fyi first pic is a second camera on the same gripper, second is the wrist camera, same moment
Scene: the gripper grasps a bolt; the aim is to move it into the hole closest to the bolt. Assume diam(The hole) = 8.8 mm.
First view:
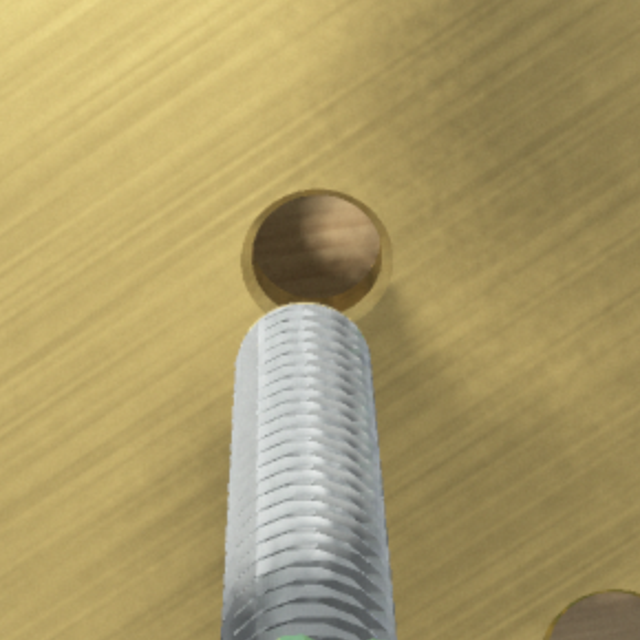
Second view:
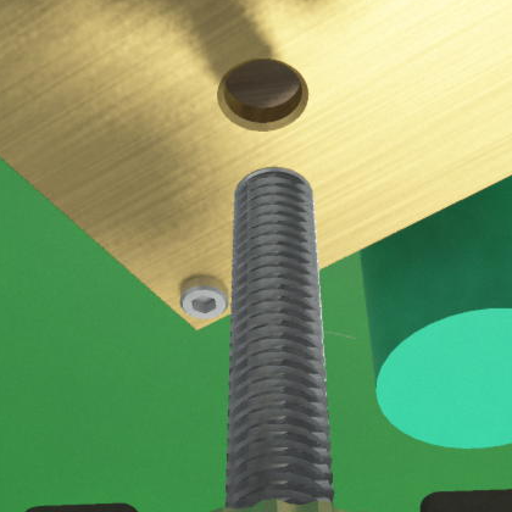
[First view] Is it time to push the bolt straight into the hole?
No. Shift the bolt 1.0 mm right and 0.7 mm away from the camera. Then push it straight in.
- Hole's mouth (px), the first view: (317, 260)
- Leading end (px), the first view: (303, 361)
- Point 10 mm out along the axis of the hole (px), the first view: (319, 330)
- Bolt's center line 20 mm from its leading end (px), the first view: (307, 570)
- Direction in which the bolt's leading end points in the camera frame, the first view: [-0.04, -0.21, 0.98]
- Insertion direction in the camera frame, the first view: [-0.04, -0.20, 0.98]
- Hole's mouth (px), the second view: (263, 95)
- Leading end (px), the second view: (274, 195)
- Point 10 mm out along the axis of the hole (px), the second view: (263, 154)
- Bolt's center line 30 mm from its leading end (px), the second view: (279, 473)
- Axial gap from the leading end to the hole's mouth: 15.3 mm
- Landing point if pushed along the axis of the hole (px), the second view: (272, 100)
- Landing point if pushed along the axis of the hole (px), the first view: (302, 251)
